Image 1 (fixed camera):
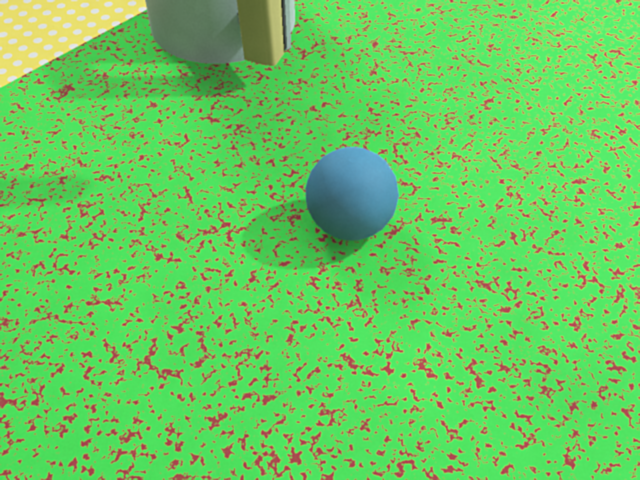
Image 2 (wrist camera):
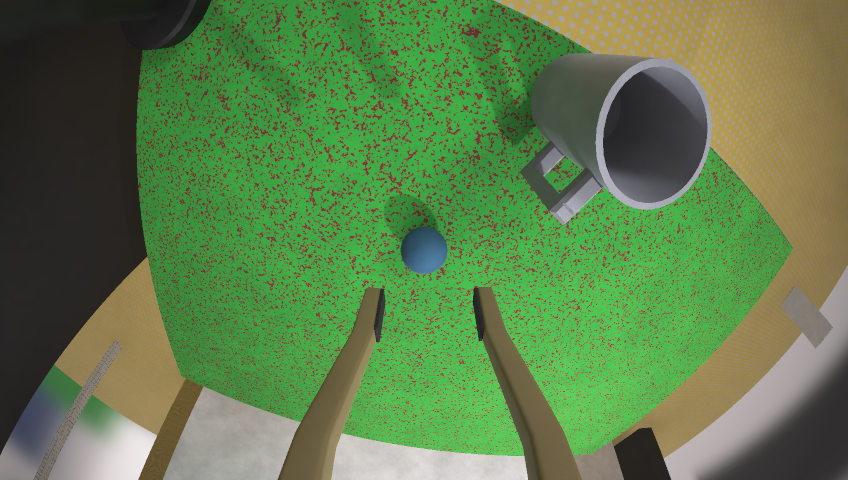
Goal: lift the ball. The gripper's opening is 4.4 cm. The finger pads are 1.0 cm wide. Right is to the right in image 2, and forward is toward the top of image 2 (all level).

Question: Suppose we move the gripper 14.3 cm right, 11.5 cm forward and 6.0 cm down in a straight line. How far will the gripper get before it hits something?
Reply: About 4.9 cm
